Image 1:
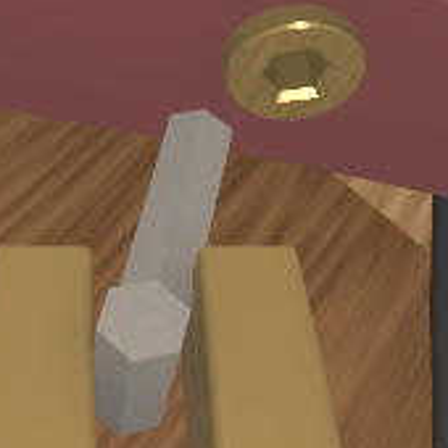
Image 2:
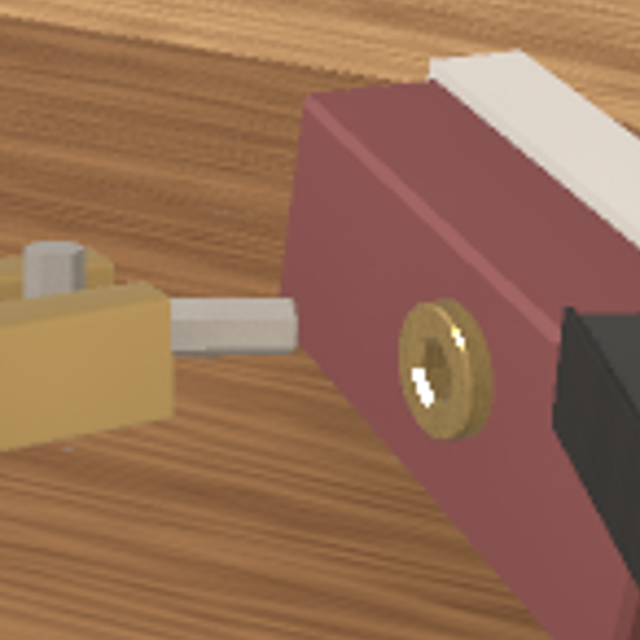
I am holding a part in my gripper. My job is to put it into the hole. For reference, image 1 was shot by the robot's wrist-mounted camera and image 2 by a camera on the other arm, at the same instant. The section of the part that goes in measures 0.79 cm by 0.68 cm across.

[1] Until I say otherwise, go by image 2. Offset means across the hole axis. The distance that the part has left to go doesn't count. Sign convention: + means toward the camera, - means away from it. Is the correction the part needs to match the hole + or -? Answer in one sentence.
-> The correction is +.
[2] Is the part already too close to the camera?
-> No
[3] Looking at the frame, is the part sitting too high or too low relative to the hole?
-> Too high
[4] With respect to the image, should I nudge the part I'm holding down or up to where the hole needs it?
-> down
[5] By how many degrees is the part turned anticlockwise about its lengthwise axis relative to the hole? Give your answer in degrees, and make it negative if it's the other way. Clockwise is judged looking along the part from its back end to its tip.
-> +15
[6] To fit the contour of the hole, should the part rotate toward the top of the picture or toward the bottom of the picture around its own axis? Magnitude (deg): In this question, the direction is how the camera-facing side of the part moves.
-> down, 15°
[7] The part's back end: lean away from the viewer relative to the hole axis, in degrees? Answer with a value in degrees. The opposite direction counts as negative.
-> +15
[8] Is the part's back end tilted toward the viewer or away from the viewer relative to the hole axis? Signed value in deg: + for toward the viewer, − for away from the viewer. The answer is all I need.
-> -15
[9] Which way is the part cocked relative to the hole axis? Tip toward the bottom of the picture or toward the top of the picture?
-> down
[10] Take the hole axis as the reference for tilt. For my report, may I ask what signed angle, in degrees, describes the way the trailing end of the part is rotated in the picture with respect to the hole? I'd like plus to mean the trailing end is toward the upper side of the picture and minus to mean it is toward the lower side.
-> +8°
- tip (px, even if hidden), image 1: (200, 130)
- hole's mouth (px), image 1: (296, 76)
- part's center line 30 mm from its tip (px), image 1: (135, 370)
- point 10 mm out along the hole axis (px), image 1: (310, 139)
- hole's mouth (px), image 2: (431, 372)
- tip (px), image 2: (293, 326)
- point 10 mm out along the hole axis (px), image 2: (361, 384)
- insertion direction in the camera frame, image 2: [0.93, -0.13, 0.34]
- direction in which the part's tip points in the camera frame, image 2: [1.00, -0.01, 0.08]
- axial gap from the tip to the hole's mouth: 12.4 mm
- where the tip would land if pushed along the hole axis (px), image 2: (378, 313)
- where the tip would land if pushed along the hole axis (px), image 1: (189, 48)
